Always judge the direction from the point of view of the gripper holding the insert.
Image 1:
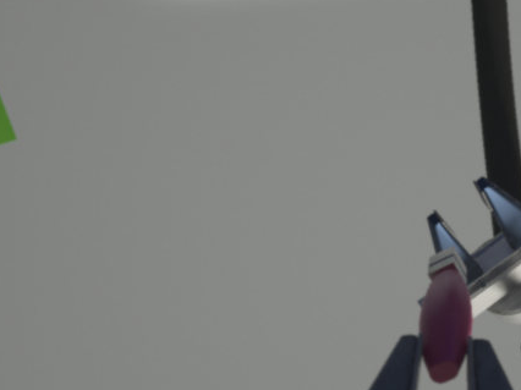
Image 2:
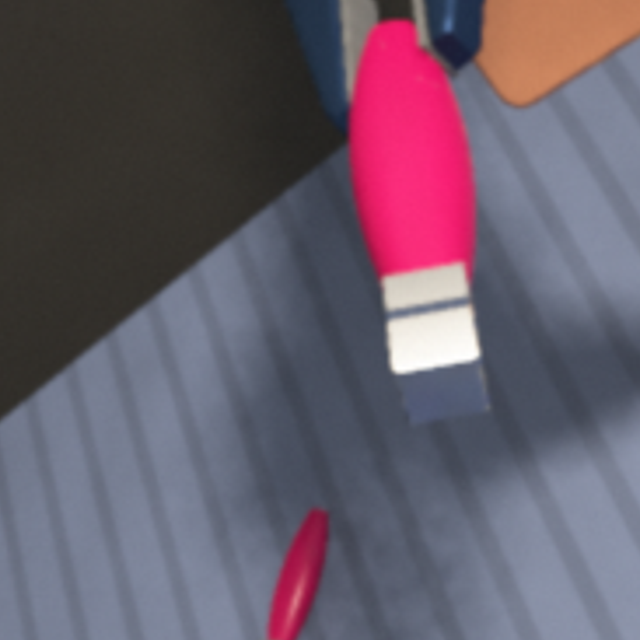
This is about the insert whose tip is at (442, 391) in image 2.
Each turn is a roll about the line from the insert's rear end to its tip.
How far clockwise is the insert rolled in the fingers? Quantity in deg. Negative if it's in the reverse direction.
-31

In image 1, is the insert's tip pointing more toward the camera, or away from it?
away
